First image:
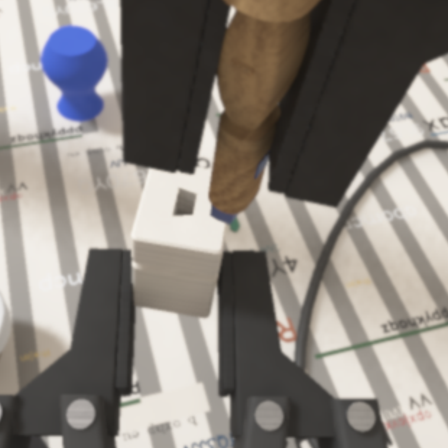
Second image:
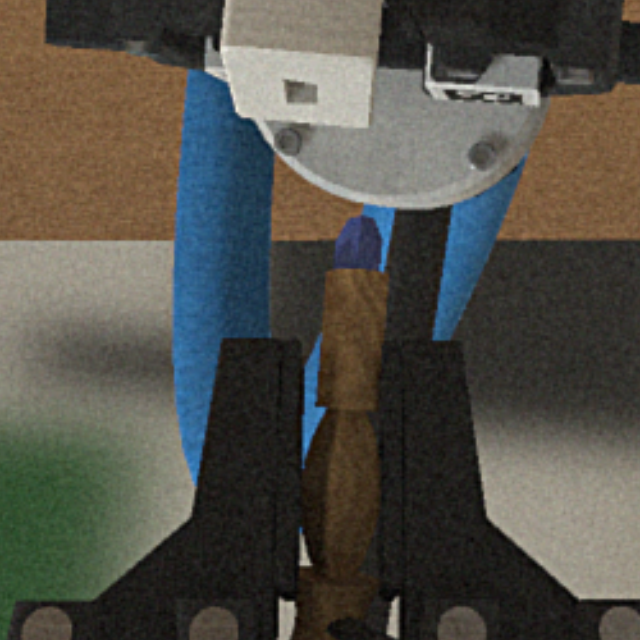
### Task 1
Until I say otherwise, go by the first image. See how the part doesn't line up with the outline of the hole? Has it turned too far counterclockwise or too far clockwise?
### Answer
clockwise

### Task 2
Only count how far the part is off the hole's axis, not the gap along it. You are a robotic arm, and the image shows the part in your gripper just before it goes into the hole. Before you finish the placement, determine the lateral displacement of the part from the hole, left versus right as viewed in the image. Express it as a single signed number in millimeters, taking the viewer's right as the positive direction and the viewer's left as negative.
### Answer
+7 mm

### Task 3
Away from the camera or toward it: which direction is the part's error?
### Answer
Toward the camera.

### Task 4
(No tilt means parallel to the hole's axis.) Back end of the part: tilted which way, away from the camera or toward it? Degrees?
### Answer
Toward the camera, 5°

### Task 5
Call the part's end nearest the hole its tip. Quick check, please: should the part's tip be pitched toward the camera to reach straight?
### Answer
Yes
